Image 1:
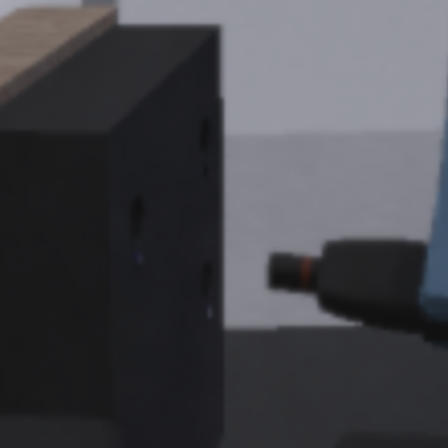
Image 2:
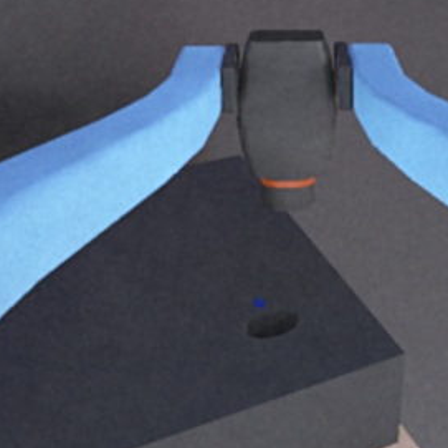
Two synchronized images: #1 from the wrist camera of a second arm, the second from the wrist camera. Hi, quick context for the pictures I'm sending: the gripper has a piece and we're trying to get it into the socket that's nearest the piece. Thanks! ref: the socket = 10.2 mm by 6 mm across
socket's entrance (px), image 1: [136, 218]
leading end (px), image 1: [270, 270]
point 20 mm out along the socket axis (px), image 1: [280, 221]
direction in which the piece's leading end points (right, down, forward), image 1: [-0.97, -0.14, 0.21]
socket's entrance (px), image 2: [272, 324]
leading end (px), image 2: [288, 205]
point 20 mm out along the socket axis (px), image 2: [274, 224]
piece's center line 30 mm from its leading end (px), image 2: [286, 41]
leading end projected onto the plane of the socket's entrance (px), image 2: [285, 297]
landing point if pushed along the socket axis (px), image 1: [130, 266]
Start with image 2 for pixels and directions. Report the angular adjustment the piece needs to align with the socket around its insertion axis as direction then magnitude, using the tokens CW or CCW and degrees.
CCW 26
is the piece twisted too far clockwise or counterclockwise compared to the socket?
clockwise
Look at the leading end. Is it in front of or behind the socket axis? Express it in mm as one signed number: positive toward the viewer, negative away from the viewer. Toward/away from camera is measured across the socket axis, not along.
-7.2
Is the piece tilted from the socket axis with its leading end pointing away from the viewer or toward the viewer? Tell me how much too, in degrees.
toward, 5°
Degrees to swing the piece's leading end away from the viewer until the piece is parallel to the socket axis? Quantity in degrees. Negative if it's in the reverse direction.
+5
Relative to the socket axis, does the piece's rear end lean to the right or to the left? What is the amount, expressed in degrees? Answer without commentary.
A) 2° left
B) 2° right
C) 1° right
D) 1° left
A
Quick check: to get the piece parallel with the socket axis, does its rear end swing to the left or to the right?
right
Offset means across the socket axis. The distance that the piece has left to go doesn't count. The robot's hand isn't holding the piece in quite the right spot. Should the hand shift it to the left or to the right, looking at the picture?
It should shift it to the left.
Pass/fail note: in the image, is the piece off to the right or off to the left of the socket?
Off to the right
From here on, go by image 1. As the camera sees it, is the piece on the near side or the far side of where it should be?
the near side
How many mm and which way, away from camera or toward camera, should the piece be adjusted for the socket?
3.6 mm away from the camera.
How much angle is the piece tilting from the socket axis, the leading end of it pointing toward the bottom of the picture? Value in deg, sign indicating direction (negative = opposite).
-5
